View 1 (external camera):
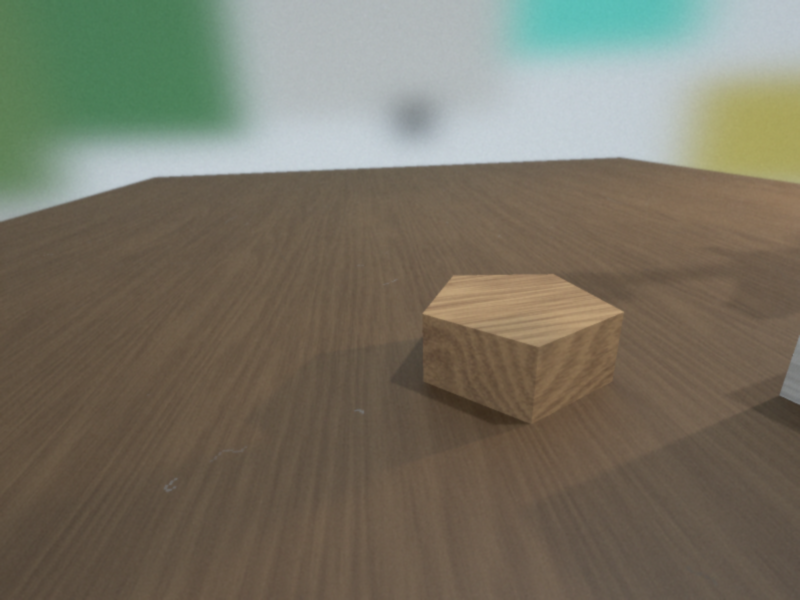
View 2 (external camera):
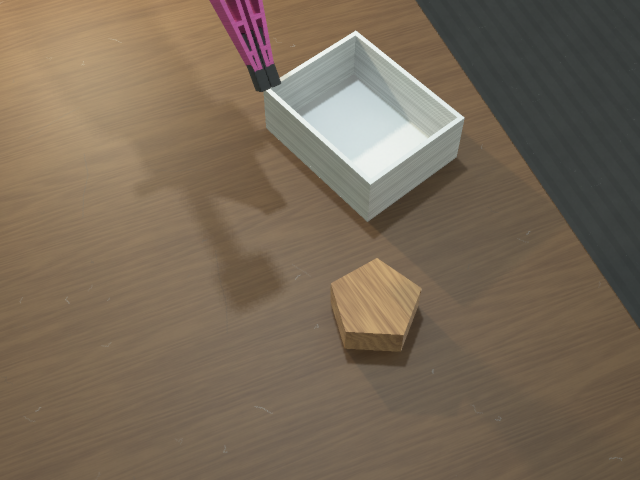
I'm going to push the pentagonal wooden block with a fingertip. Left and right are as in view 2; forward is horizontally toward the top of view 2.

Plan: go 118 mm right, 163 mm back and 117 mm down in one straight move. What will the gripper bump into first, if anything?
The pentagonal wooden block
